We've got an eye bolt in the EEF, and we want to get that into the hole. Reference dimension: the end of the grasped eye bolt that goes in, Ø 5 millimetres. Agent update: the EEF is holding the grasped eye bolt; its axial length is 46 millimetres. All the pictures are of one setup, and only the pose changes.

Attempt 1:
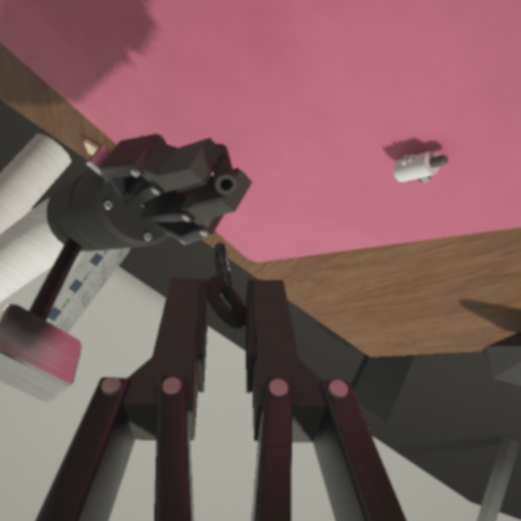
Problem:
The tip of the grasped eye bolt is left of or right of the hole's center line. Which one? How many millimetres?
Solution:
Left, 8 mm

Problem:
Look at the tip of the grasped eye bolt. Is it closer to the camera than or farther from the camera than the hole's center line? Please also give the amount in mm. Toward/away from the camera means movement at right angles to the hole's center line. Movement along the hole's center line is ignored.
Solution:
Farther, 2 mm

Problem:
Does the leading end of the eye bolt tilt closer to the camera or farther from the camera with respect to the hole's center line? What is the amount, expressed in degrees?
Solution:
Farther, 5°

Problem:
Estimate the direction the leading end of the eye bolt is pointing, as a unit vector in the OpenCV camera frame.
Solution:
[-0.08, -0.53, 0.85]

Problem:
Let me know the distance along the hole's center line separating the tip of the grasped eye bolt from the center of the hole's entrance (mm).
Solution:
50 mm

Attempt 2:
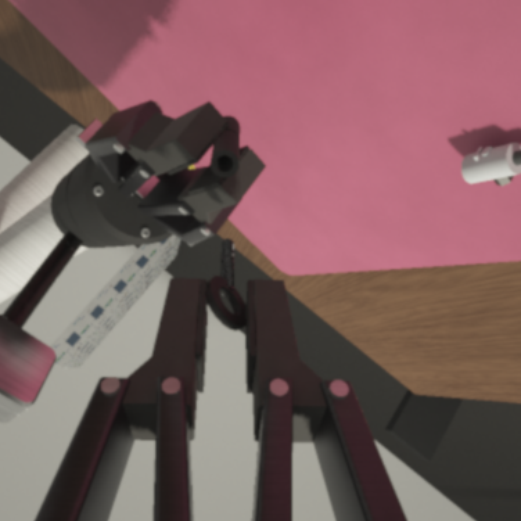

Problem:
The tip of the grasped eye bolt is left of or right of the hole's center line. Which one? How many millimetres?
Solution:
Right, 3 mm

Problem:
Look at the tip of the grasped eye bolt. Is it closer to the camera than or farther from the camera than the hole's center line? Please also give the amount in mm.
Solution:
Farther, 32 mm

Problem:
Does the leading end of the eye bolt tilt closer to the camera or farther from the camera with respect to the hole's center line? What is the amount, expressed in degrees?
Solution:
0°

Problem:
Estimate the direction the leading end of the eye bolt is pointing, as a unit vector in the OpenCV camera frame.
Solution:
[0.00, -0.58, 0.82]

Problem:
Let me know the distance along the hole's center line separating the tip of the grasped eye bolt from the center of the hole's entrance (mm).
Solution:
3 mm

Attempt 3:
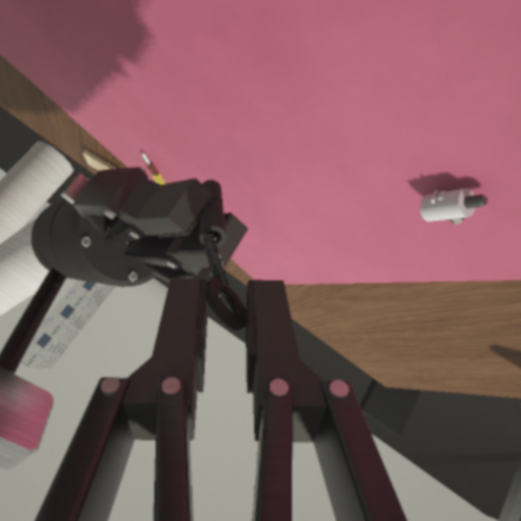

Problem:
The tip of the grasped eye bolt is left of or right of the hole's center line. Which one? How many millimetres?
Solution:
Left, 2 mm

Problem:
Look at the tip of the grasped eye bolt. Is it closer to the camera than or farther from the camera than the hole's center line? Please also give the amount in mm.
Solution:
Closer, 1 mm

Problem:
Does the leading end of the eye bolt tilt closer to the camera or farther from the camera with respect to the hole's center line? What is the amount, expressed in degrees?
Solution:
Closer, 3°

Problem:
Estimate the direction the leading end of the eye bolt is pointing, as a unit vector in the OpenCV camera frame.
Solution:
[-0.20, -0.63, 0.75]

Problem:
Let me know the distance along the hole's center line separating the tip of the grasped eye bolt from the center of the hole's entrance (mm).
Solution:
3 mm
